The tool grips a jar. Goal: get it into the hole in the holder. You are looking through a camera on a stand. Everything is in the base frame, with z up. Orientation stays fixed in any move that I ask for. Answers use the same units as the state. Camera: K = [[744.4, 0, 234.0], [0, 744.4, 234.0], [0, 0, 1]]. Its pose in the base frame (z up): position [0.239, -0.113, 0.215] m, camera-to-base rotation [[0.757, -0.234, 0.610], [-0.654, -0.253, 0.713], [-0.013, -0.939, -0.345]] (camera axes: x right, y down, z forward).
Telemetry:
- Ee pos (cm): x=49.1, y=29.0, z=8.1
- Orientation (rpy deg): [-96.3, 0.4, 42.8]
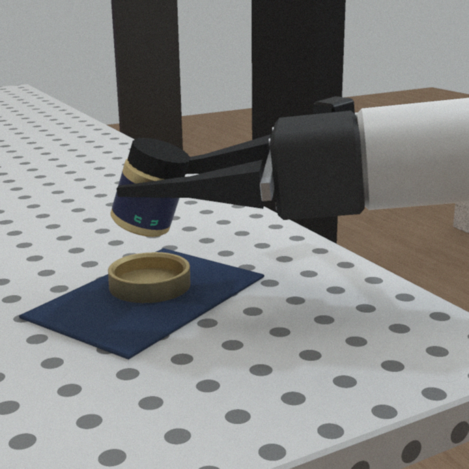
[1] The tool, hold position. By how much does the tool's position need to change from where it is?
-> x=0.0, y=0.0, z=0.0
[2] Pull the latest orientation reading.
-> [-96.3, 0.4, 42.8]
